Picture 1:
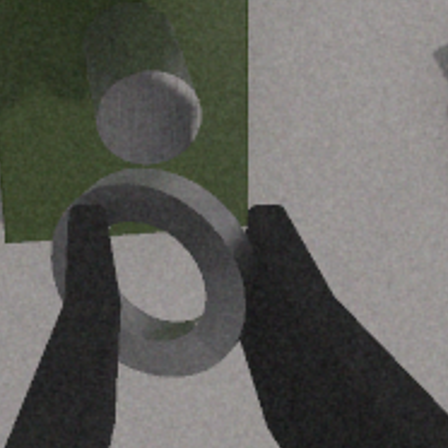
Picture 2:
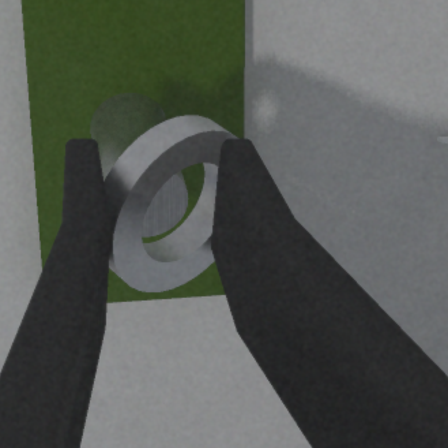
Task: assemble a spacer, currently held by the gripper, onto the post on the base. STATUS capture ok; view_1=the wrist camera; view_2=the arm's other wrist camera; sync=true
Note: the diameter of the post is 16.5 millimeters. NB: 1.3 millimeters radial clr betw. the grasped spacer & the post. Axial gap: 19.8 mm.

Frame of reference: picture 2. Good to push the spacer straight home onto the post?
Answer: Not yet. Tilt the spacer's back end 30.1° left and 11.0° towards the camera, pivoting on its leading end. Shift the spacer 3.3 mm left and 13.8 mm away from the camera. Then guide it straight on.

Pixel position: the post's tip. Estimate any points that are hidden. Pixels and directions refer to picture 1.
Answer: x=148, y=118

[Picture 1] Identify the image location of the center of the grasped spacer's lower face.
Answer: x=161, y=263

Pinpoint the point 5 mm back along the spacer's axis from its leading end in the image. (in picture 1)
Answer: x=147, y=278

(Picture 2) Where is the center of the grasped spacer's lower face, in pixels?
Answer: x=162, y=195

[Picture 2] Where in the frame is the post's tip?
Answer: x=145, y=201

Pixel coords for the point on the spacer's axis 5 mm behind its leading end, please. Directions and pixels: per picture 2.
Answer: x=181, y=209

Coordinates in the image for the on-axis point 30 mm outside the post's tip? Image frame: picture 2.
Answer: x=167, y=300

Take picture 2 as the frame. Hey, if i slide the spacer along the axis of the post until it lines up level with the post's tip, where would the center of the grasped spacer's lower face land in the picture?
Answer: x=147, y=137

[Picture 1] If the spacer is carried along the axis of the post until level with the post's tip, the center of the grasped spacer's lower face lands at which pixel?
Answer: x=146, y=196
